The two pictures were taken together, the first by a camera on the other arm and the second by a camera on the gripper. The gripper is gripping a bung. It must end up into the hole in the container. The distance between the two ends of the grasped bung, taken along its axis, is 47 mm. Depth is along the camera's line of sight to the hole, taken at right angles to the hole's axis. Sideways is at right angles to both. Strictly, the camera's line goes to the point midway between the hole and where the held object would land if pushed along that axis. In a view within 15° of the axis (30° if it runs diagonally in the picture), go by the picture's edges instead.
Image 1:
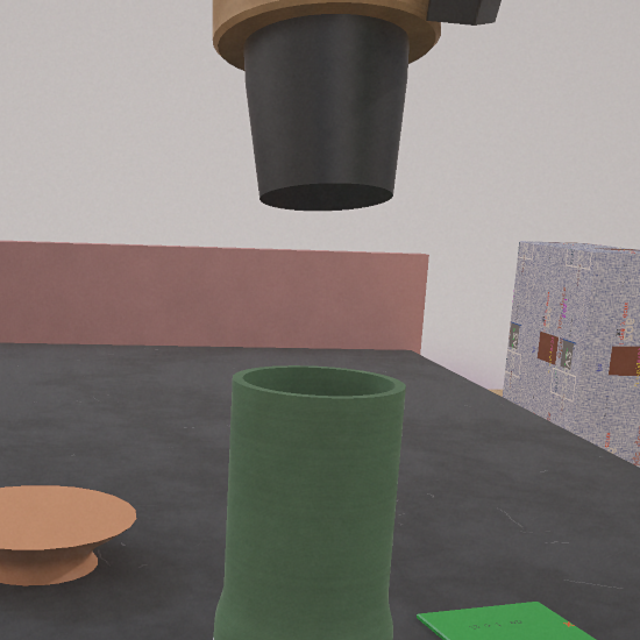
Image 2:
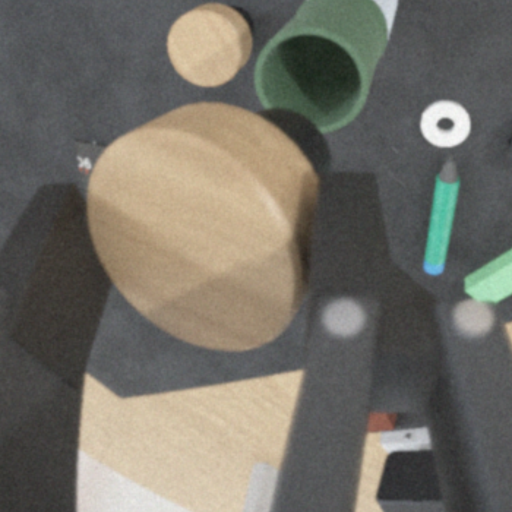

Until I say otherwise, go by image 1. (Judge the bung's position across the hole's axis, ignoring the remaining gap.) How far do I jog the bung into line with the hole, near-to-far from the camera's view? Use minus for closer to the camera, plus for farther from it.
+5.0 mm
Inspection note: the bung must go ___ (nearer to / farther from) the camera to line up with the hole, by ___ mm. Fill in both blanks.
Farther from, 5.0 mm
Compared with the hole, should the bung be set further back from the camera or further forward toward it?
Further back
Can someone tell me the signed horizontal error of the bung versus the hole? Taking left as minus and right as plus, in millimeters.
-0.8 mm
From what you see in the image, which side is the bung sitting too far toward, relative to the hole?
The left
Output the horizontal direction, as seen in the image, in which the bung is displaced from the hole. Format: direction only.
left
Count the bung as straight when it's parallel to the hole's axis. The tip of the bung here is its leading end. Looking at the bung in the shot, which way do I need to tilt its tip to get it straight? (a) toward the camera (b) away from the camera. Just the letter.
b
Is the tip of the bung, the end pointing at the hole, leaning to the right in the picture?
Yes
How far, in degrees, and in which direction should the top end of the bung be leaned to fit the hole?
4° to the right
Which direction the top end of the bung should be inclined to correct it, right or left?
It should be inclined to the right.
